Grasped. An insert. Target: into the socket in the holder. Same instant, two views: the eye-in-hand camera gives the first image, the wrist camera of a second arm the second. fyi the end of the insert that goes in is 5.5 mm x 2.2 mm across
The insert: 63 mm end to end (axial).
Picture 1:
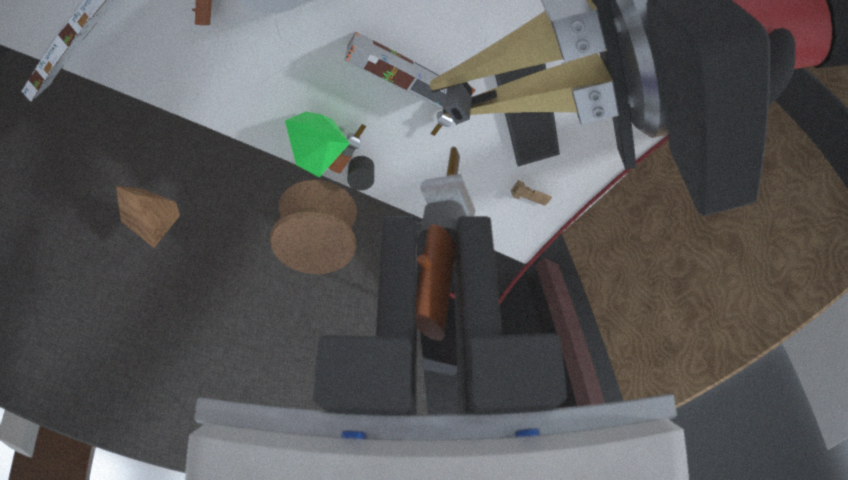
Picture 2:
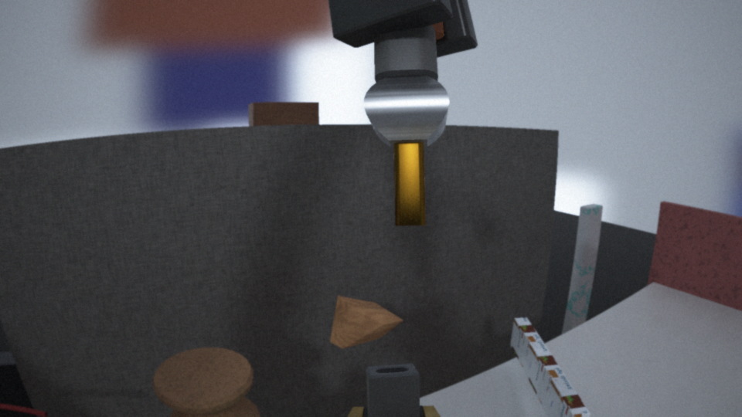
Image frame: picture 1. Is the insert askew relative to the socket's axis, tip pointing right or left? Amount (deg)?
1.1° right
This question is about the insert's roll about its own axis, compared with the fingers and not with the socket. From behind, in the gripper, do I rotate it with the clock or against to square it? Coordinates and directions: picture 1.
with
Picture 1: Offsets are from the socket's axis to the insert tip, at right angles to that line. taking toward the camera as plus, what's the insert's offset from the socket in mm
+5.1 mm
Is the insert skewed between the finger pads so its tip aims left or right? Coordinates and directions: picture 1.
right
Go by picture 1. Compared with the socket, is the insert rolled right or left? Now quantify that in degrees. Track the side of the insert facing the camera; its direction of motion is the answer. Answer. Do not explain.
13.0° right
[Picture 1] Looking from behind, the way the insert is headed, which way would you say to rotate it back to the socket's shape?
Counterclockwise.
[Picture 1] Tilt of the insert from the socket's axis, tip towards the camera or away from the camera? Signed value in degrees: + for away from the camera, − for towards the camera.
0.8
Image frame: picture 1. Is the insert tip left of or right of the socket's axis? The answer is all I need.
right
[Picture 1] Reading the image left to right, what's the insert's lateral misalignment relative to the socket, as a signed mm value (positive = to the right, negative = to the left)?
+1.1 mm
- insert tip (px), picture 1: (455, 152)
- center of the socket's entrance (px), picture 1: (456, 114)
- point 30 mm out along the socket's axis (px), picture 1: (450, 167)
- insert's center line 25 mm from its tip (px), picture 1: (447, 208)
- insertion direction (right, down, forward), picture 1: [0.13, -0.81, 0.57]
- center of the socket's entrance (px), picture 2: (392, 369)
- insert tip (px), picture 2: (410, 225)
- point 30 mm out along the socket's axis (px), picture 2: (387, 215)
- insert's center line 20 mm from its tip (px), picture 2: (408, 117)
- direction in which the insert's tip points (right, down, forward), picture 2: [0.01, 1.00, -0.07]
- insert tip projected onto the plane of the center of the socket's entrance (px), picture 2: (413, 374)
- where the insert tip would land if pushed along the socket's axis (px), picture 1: (460, 104)
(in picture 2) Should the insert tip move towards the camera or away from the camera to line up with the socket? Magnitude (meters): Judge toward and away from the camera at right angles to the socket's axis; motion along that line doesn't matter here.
0.0033 m away
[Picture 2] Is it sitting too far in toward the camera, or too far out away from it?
Too far in toward the camera
